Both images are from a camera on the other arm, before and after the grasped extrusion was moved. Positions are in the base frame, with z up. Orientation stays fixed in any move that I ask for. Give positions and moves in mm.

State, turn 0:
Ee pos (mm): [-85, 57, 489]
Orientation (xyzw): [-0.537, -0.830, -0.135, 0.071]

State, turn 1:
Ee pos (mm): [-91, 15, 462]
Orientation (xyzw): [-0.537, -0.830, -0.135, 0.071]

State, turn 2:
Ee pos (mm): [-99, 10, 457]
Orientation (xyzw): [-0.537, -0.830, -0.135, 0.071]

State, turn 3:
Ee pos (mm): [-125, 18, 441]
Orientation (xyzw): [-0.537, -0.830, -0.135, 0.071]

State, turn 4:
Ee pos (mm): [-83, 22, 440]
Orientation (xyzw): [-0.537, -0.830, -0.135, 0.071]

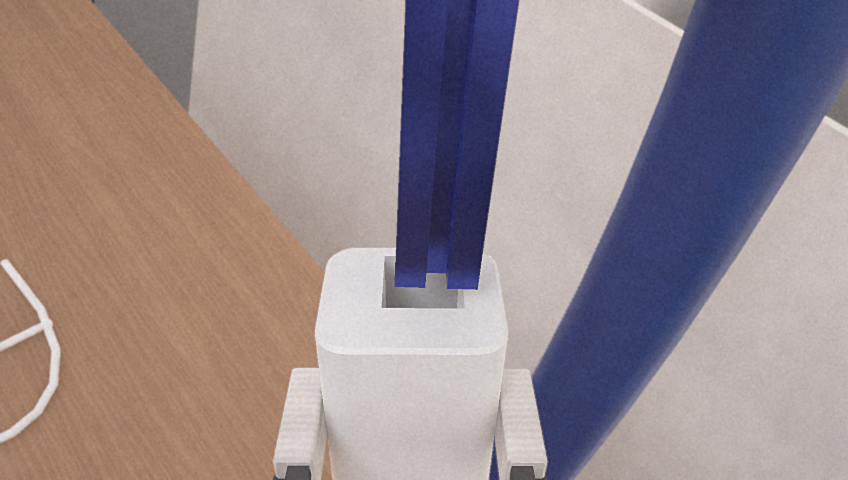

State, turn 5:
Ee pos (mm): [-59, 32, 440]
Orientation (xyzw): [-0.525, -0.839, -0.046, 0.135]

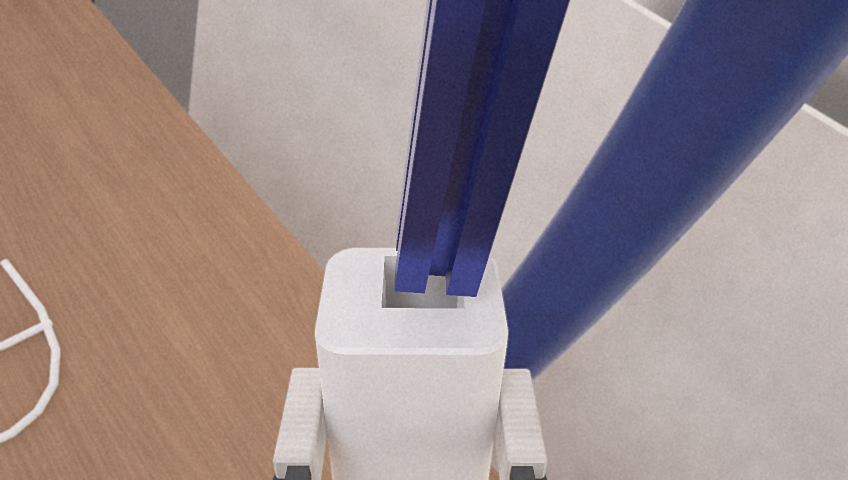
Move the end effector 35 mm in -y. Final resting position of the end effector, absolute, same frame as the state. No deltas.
[-59, -3, 440]
